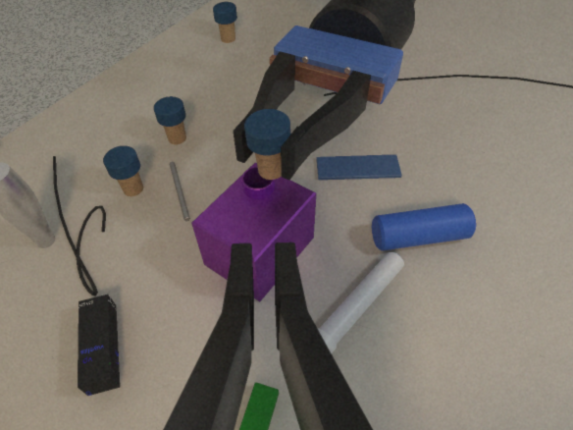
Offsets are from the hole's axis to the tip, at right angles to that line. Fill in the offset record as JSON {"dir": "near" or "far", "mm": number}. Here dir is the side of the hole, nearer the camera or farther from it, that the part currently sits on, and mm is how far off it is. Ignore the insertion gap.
{"dir": "near", "mm": 3.1}

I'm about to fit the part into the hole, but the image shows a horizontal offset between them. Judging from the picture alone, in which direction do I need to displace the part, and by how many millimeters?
Left, 10.3 mm.

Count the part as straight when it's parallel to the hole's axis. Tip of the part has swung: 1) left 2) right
2

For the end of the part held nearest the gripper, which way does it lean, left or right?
left

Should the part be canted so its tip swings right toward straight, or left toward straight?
Left
